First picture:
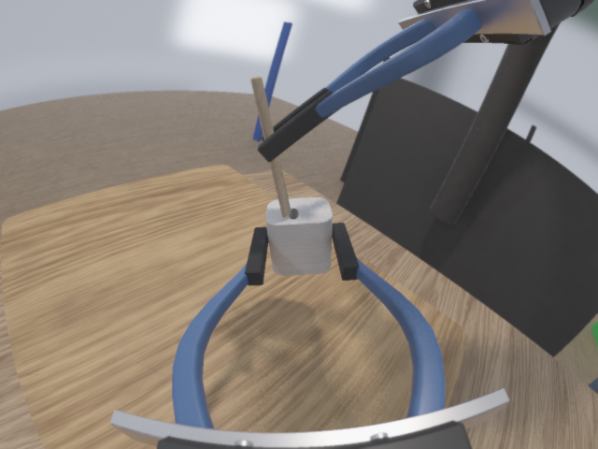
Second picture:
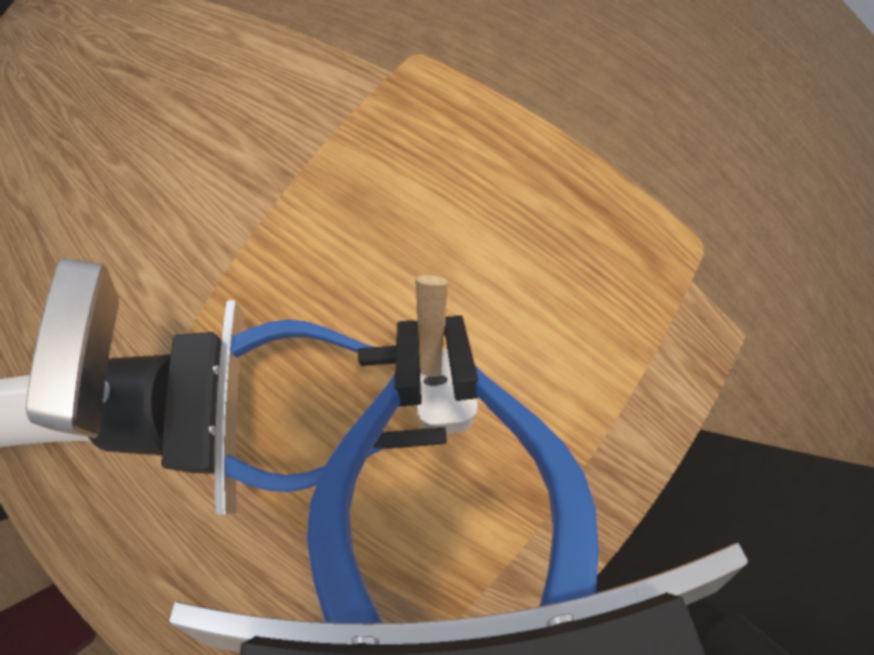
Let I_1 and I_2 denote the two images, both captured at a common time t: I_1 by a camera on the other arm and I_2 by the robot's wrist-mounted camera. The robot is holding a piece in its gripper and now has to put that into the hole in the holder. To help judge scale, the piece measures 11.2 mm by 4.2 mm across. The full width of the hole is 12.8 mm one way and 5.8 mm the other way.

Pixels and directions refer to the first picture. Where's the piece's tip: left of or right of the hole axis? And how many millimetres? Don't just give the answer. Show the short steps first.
Tip at (287, 214), hole at (293, 213)
Gap along the axis ≈ 1.1 mm
Pushed straight in, it lands at (287, 216)
Its miss has a component of 6.5 px left
Scale that way ≈ 1.74 px/mm
Offset = 6.5 / 1.74 = 3.7 mm
=> 3.7 mm left
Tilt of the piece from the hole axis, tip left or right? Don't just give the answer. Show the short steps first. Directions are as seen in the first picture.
Tip at (287, 214)
50 mm back along its center line: (267, 128)
If it were straight, that would be at (280, 127)
The difference has a component of 13.1 px left
At about 2.01 px/mm, that's 13.1 / 2.01 = 6.5 mm
Its back end leans asin(6.5 / 50) = 7° that way, so its tip points right
=> Right
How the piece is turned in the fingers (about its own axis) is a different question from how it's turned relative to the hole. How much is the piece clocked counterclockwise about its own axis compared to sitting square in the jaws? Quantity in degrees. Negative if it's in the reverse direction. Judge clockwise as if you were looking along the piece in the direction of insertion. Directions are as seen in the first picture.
-14
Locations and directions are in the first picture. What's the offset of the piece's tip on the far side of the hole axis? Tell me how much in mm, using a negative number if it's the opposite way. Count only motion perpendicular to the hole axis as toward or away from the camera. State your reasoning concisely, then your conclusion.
The first picture: tip at (287, 214), hole at (293, 213)
The second picture: tip at (430, 373), hole at (435, 380)
Let g be the gap along the axis, d the offset away from the first picture's camera, and s the offset to the right in the first picture
s ≈ -3.8 mm
In the first picture it looks -0.1 mm out along the axis: 0.86 g + 0.51 d + 0.01 s = -0.1
In the second picture it looks -2.1 mm across the axis (right is positive): 1.0 d + 0.03 s = -2.1
Solving: g = 1.1 mm, d = -2.0 mm
=> -2.0
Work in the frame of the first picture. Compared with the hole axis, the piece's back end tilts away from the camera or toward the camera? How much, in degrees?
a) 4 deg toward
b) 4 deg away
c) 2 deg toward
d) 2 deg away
b
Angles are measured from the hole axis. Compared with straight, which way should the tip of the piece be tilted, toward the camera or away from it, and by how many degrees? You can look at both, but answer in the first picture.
Away from the camera, 4°
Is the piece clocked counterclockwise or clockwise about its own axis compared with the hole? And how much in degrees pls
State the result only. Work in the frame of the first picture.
14 deg clockwise
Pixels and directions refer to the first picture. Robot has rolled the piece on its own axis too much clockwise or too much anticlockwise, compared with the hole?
clockwise
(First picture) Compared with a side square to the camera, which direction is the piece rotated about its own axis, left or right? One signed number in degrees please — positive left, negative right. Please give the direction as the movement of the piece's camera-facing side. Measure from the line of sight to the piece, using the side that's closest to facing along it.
21
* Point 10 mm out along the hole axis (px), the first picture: (292, 198)
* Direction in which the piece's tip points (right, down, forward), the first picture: [0.18, 0.85, 0.49]
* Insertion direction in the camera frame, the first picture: [0.05, 0.84, 0.55]
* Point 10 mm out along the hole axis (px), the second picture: (434, 374)
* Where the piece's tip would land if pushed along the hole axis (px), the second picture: (430, 373)
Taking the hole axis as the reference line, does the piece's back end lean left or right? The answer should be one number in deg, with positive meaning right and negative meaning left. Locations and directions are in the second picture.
3
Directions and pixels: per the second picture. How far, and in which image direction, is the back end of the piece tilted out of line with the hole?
3° to the right
